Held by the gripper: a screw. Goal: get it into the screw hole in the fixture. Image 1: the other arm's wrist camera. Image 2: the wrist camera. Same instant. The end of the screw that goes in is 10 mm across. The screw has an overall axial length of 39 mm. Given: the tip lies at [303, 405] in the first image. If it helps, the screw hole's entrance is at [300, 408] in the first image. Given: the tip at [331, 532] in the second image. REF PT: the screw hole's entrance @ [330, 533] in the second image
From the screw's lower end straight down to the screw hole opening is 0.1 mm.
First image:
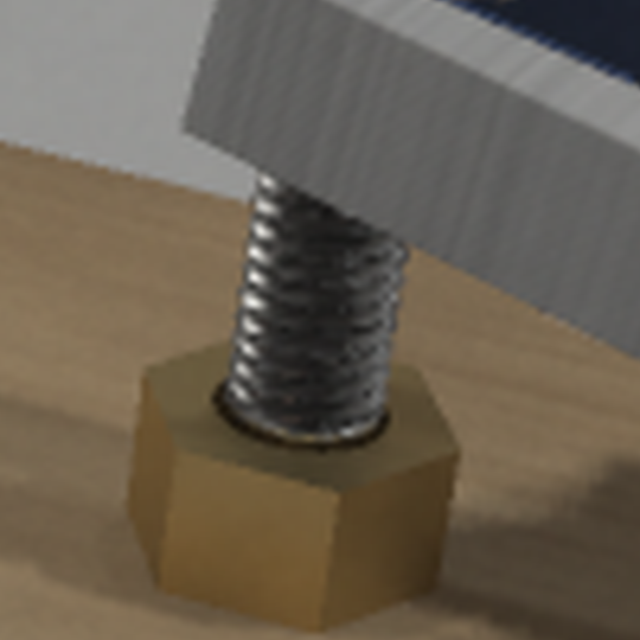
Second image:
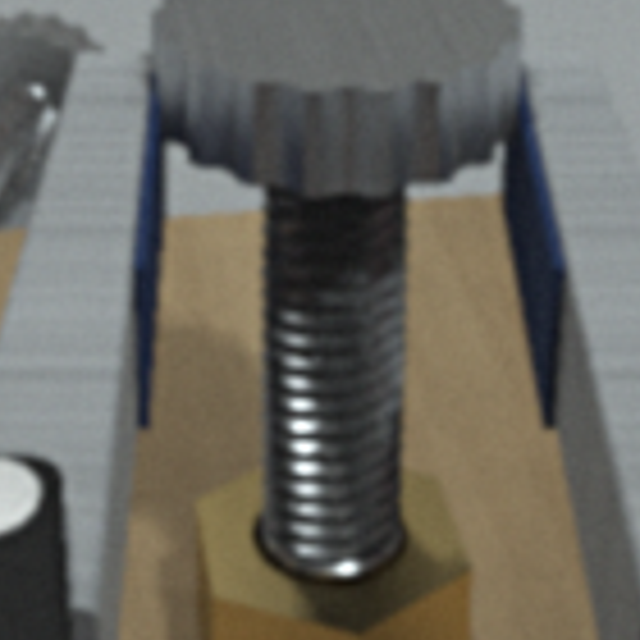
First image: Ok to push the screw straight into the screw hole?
Yes. It's lined up and straight, so push it straight in.
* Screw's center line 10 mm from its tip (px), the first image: [325, 262]
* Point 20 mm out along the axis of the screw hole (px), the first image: [345, 115]
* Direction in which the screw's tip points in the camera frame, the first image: [-0.08, 0.86, 0.50]
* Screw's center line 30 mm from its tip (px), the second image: [335, 141]
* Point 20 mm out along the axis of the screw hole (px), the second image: [332, 278]
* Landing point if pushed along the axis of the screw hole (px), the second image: [331, 534]
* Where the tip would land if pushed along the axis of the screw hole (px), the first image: [302, 407]
